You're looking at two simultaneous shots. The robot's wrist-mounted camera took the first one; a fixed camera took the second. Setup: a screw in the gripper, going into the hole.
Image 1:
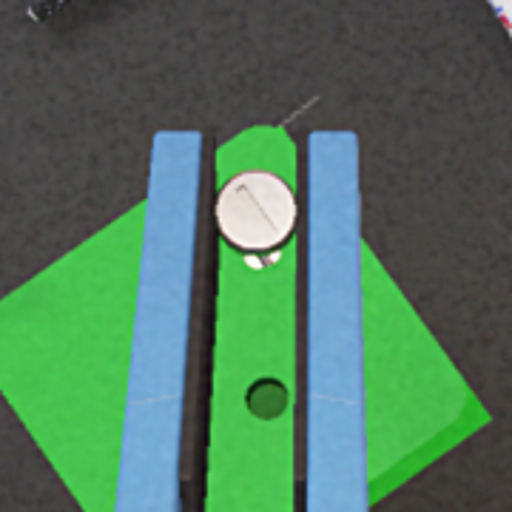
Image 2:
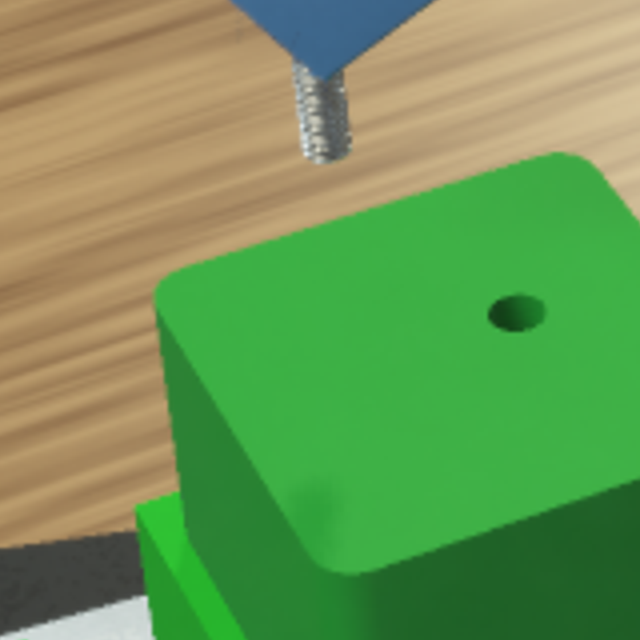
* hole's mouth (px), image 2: (517, 313)
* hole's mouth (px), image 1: (267, 398)
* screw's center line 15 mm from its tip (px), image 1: (256, 216)
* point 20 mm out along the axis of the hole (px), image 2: (496, 42)
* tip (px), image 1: (261, 248)
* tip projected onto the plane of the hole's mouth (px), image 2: (344, 301)
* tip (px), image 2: (327, 150)
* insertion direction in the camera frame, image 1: [0.00, 0.12, 0.99]
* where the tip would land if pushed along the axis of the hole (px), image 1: (264, 267)
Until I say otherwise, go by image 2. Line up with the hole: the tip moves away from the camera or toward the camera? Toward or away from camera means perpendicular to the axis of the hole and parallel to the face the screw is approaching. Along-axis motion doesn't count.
toward
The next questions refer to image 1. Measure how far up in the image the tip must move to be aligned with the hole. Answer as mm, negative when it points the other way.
-10.7
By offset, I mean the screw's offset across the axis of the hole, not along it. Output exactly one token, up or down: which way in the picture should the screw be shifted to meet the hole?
down
